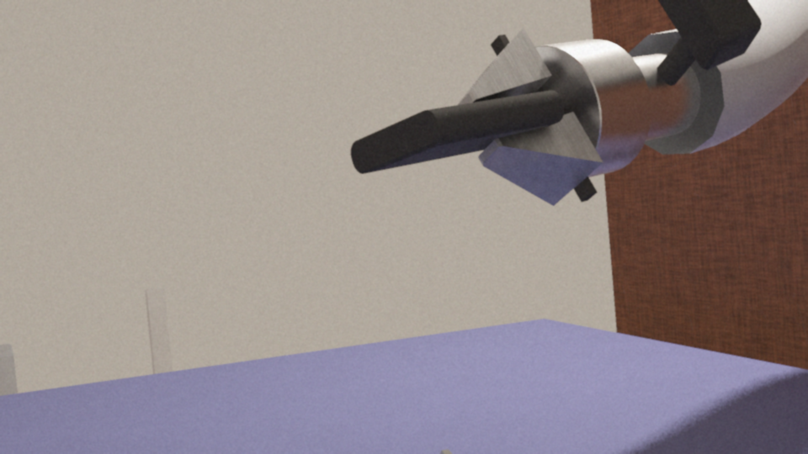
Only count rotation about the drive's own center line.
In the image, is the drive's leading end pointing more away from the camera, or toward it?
Toward
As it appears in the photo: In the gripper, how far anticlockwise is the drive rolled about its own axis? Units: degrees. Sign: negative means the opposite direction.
-19
